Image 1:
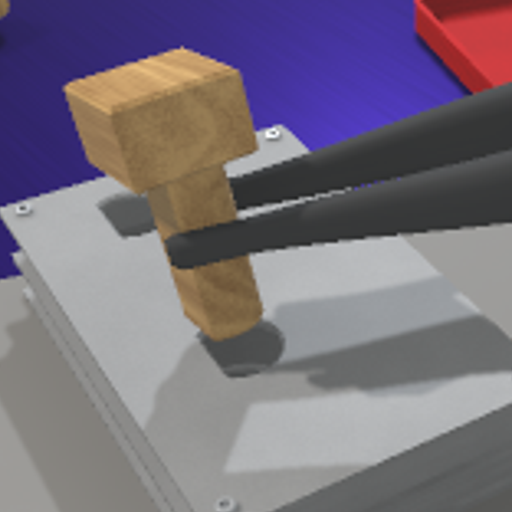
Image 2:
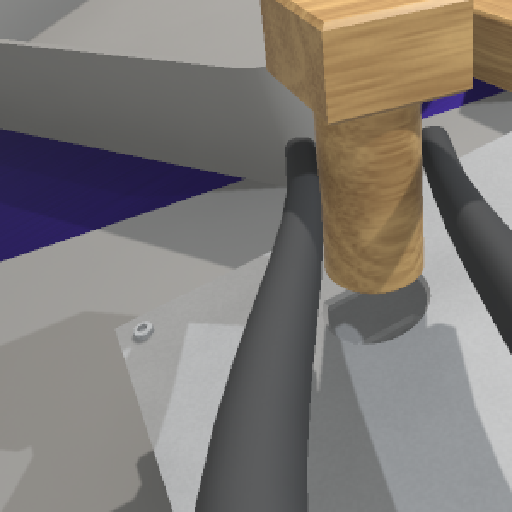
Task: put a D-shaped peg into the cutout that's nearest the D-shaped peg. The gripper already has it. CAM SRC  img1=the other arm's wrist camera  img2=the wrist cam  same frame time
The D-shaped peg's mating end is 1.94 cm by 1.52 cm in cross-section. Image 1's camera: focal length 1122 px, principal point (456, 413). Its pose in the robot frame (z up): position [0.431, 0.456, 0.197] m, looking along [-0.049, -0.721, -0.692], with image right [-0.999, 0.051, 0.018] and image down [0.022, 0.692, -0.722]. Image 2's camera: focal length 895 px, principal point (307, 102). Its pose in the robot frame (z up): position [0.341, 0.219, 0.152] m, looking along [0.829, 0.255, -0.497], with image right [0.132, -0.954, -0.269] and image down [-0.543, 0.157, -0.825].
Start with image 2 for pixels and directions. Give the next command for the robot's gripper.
Tilt the D-shaped peg's back end 12° left and 6° towards the camera, pivoting on its bottom. Move the D-shaped peg 1.8 mm left and 2.5 mm towards the camera. Then slide it straight in.
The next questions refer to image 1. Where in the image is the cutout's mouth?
(237, 346)
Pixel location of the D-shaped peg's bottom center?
(222, 321)
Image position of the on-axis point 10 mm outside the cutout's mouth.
(232, 312)
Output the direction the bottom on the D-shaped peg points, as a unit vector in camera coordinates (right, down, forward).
[0.14, 0.82, 0.55]
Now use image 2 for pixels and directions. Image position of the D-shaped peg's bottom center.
(374, 266)
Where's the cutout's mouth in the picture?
(375, 301)
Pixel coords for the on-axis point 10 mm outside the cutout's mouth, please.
(363, 264)
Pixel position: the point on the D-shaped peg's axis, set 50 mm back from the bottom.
(362, 24)
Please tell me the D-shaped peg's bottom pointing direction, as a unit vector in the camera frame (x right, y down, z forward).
[0.07, 0.91, 0.40]
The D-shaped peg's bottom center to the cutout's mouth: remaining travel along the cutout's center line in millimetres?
6.5 mm
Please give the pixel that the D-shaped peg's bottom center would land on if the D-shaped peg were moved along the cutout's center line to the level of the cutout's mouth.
(381, 290)
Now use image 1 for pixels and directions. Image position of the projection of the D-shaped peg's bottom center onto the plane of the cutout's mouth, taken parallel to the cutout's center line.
(225, 343)
